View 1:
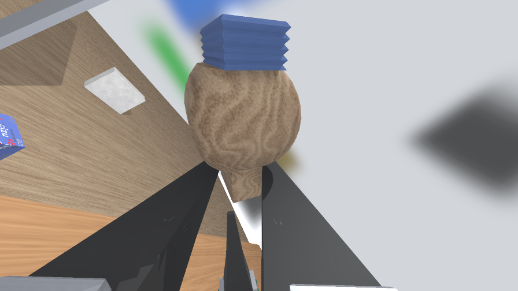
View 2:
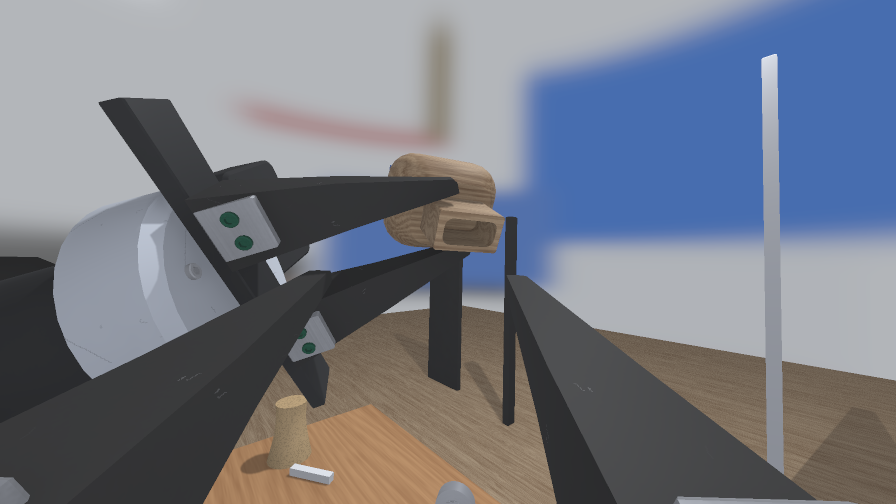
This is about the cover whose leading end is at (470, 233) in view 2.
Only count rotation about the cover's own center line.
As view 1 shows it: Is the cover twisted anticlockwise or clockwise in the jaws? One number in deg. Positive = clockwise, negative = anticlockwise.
-25
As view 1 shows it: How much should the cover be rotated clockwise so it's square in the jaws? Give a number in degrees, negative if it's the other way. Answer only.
25
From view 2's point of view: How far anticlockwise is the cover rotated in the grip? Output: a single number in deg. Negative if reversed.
-25
